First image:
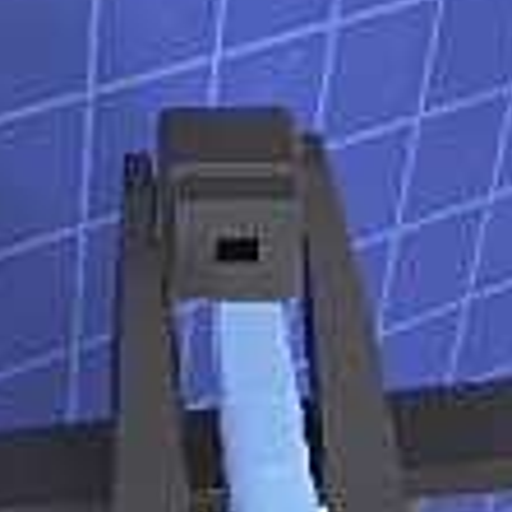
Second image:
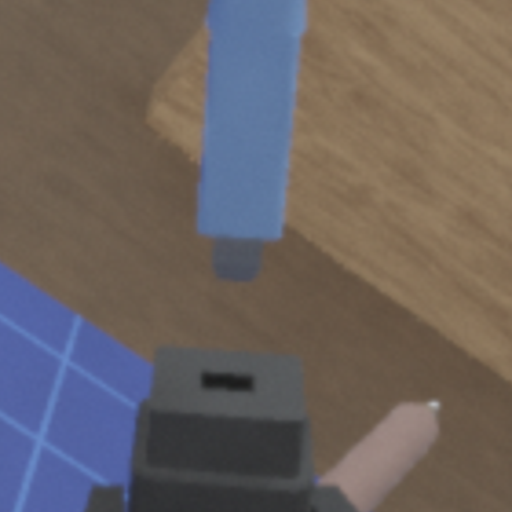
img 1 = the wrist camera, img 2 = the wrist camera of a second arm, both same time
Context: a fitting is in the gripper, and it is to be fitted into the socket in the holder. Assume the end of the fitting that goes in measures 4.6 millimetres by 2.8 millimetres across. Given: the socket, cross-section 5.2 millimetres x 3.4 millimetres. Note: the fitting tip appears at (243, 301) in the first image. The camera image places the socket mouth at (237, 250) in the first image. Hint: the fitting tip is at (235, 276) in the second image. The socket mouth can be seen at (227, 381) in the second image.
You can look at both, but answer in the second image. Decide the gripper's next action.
It's lined up and straight, so slide it straight in.
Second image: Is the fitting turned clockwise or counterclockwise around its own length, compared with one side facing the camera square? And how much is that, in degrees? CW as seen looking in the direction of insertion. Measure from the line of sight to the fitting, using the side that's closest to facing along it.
Unclear from this view: somewhere between 21.0° clockwise and 15.0° counterclockwise. A closer look or another angle would help.
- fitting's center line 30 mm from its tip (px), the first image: (265, 453)
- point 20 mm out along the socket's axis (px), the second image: (242, 193)
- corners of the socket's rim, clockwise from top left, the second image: (201, 371), (253, 375), (254, 392), (200, 388)
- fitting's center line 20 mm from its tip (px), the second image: (251, 73)
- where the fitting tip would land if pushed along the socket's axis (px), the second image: (226, 383)
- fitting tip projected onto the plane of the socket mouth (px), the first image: (236, 252)
